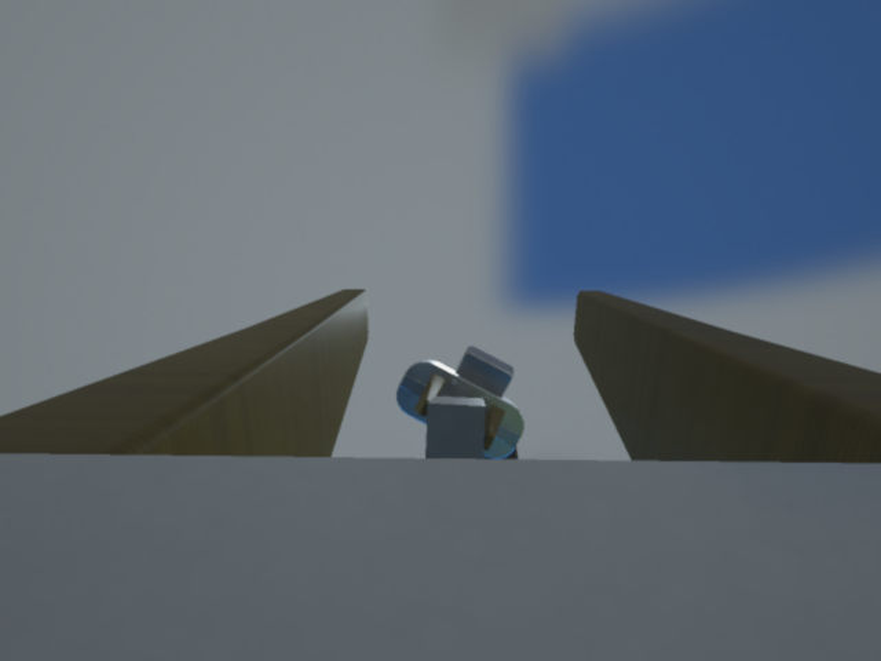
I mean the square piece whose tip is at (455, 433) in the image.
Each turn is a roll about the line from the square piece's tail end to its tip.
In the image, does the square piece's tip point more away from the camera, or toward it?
Toward

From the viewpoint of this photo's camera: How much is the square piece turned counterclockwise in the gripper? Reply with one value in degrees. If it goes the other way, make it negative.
+25
